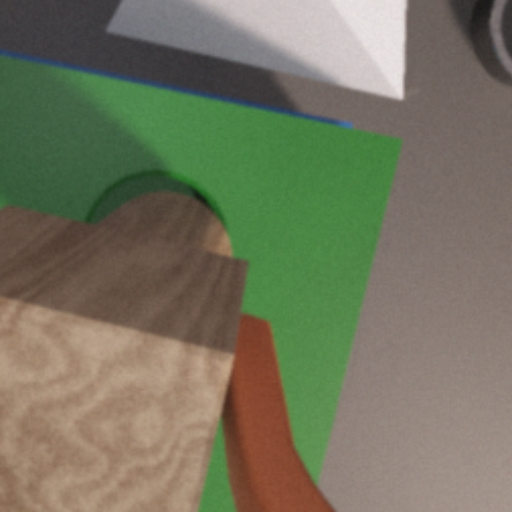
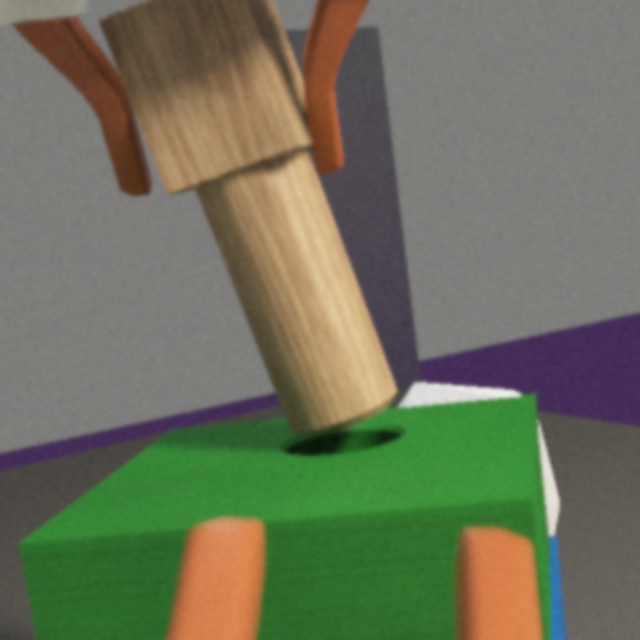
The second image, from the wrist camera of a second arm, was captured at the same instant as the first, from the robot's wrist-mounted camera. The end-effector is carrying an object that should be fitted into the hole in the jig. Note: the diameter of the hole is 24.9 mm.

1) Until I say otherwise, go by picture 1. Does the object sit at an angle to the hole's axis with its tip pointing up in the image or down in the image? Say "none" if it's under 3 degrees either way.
none
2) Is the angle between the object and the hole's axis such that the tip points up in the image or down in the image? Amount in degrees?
down, 1 degree
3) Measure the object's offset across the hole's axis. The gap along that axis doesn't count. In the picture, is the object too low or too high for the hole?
It's too low in the picture.
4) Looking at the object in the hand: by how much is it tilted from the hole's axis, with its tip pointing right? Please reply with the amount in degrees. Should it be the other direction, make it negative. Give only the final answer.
+13
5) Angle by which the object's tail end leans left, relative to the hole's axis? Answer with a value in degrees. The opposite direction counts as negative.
+13
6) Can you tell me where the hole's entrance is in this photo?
[155, 243]
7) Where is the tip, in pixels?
[165, 256]
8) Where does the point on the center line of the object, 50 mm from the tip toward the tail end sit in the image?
[111, 336]
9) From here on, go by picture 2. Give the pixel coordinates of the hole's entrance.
[342, 438]
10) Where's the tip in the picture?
[346, 417]
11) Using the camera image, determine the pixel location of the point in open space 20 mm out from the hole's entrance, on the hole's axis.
[329, 346]
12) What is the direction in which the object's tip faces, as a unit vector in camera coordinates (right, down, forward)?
[0.33, 0.92, 0.20]
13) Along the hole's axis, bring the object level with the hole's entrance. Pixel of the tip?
[349, 439]
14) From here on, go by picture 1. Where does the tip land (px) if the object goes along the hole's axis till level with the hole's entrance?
[163, 251]
